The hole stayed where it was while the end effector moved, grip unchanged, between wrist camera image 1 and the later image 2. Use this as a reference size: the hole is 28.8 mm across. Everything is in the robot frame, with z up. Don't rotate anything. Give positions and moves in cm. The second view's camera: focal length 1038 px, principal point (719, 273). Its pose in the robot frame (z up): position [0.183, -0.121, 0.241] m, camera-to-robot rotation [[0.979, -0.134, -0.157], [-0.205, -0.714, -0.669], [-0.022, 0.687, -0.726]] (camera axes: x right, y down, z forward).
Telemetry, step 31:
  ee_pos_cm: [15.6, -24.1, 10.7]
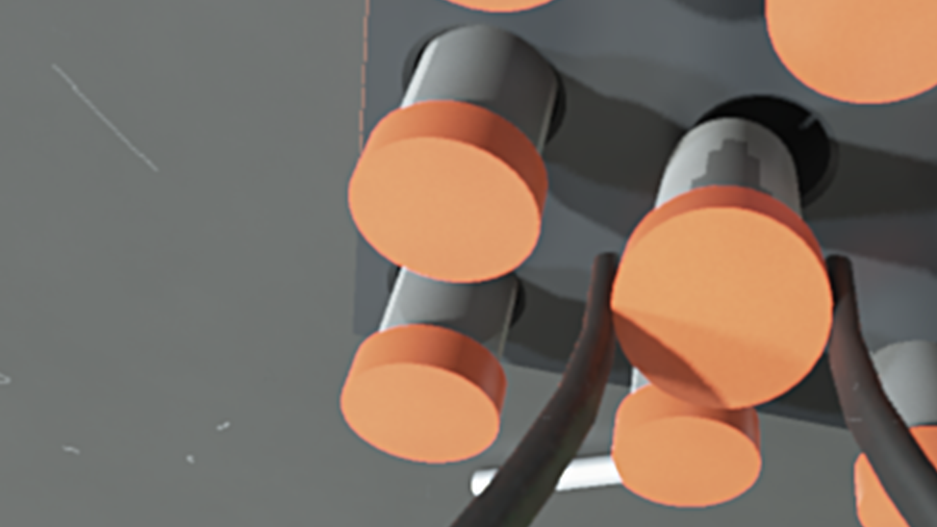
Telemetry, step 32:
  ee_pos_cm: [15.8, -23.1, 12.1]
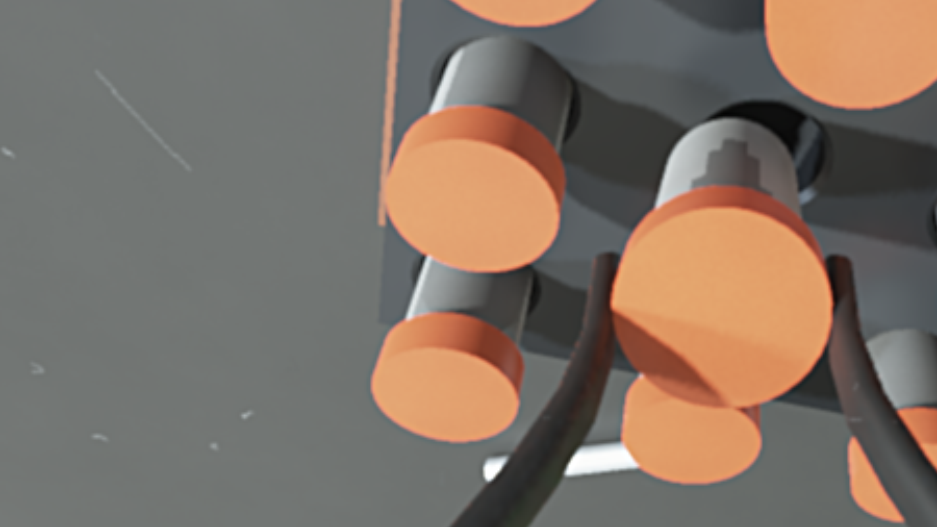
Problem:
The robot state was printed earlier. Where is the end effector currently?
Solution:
[15.8, -23.1, 12.1]
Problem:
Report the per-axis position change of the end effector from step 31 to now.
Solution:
[0.2, 1.0, 1.4]
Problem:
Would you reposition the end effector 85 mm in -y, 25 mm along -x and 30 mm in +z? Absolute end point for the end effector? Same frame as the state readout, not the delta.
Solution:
[13.3, -31.6, 15.1]
